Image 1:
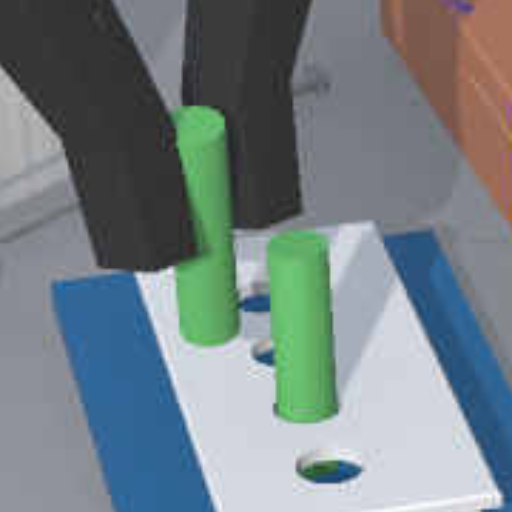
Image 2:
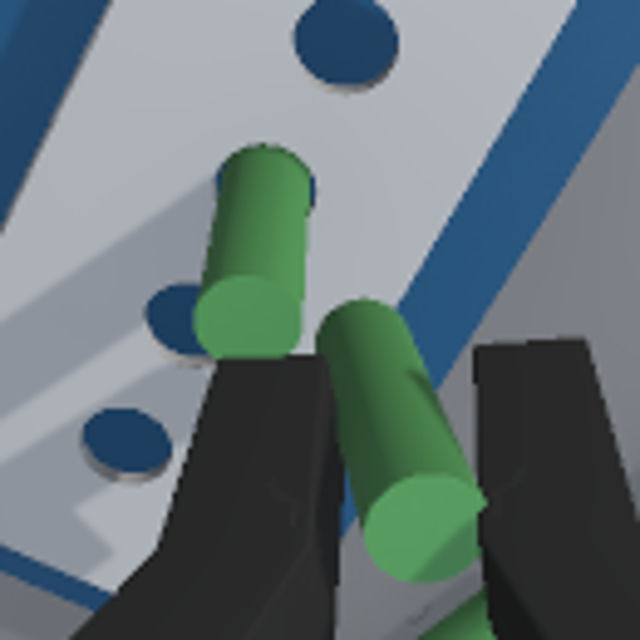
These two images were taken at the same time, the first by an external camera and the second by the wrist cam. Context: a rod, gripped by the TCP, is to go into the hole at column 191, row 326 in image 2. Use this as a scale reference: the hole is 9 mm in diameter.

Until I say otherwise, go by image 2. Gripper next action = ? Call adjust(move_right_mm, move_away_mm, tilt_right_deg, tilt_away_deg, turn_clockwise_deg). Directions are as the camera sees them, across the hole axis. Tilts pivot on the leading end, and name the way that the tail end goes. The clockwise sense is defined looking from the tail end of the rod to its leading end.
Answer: adjust(-14.7, 6.5, -5, 9, 0)
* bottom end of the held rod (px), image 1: (210, 327)
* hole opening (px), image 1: (284, 350)
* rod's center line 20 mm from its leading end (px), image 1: (199, 204)
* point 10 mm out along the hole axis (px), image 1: (280, 284)
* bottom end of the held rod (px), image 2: (362, 343)
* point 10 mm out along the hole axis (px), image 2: (180, 382)
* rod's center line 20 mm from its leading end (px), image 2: (398, 446)
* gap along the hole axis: 11.5 mm
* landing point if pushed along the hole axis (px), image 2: (360, 279)
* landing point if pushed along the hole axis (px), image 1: (216, 404)
